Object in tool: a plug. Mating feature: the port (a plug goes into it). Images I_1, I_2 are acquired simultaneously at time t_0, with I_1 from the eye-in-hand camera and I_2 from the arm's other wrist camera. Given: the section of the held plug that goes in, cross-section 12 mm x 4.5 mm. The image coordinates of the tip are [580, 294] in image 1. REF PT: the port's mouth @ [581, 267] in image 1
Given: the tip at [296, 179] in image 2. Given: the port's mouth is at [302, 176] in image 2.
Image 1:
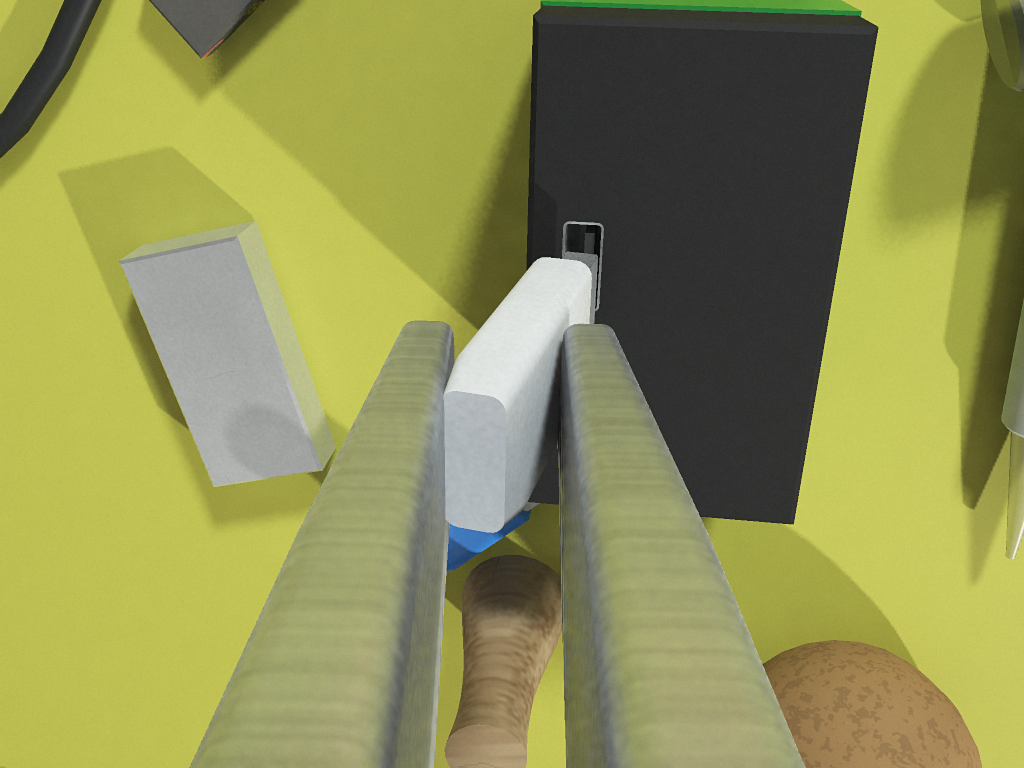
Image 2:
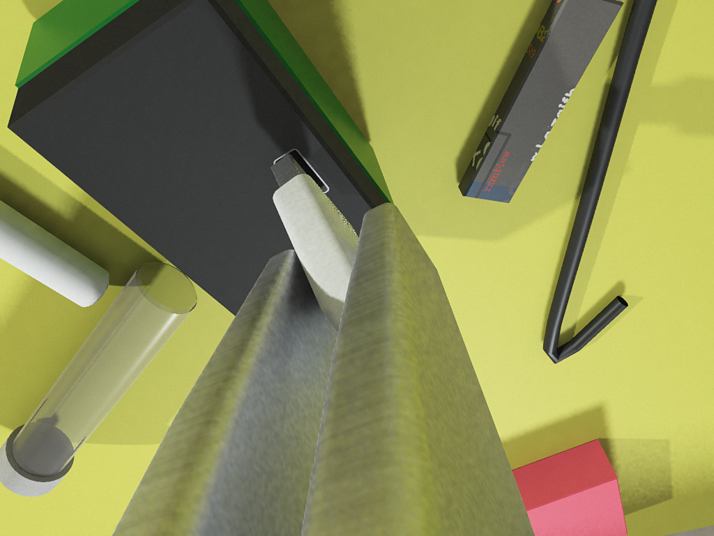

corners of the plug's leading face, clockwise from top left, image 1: [566, 250], [598, 254], [593, 335], [562, 331]
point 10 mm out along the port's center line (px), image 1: [576, 292]
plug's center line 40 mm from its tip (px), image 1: [496, 427]
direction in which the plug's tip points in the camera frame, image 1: [0.28, -0.42, 0.86]
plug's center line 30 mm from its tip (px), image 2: [345, 274]
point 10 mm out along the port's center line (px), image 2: [309, 207]
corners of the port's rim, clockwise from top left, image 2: [274, 162], [295, 148], [328, 189], [308, 201]
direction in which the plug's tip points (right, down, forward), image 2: [-0.32, -0.60, 0.73]
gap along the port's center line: 4 mm
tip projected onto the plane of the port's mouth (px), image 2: [294, 168]
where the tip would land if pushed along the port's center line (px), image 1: [581, 284]
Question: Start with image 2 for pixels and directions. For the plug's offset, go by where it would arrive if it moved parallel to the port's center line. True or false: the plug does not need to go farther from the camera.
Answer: False
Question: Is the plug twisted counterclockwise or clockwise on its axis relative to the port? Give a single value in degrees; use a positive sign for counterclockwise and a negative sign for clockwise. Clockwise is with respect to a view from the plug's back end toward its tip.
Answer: 0
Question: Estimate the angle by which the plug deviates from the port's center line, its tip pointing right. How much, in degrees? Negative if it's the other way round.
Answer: -8
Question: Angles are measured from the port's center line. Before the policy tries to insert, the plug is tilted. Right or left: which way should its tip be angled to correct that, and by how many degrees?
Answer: Right, 8 degrees
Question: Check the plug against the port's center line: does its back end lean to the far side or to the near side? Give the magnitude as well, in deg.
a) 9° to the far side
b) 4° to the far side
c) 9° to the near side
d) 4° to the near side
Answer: d
